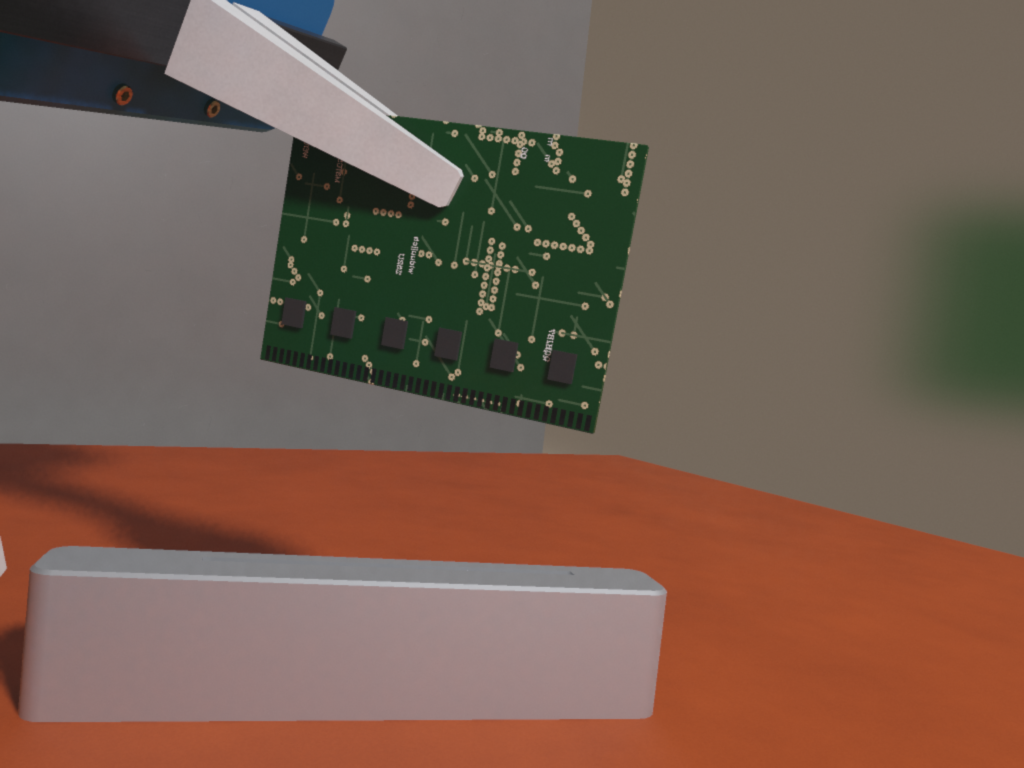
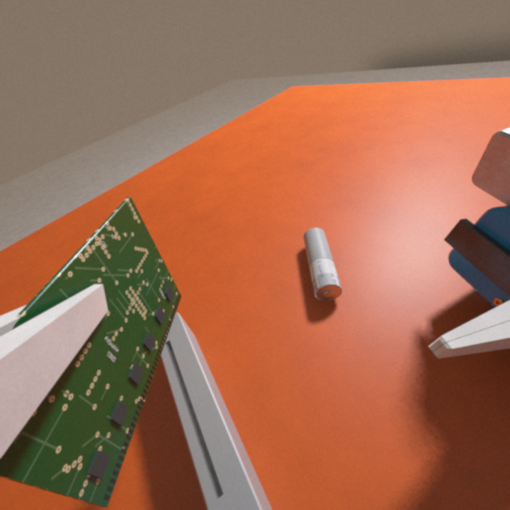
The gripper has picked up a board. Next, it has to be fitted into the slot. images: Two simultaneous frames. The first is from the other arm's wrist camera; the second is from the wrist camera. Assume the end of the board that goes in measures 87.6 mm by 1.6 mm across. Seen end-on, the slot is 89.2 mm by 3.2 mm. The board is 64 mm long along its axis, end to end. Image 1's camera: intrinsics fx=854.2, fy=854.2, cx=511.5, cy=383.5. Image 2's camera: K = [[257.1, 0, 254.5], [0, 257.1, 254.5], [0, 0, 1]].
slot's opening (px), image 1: x=397, y=566
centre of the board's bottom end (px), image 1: x=417, y=394
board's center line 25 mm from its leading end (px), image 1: x=434, y=290
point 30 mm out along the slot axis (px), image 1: x=410, y=443
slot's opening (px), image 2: x=188, y=402
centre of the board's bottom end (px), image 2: x=153, y=371
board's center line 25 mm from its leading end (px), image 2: x=127, y=339
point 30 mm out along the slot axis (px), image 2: x=164, y=382
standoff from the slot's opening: 42 mm
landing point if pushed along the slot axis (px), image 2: x=188, y=401
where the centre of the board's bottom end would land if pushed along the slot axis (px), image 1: x=399, y=566
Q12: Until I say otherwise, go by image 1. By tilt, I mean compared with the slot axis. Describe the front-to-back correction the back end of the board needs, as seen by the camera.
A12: Leaning away from the camera
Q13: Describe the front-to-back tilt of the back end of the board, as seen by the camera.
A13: Leaning toward the camera
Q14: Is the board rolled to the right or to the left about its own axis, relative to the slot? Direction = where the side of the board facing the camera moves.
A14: left
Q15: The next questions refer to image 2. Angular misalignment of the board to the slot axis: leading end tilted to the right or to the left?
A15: left
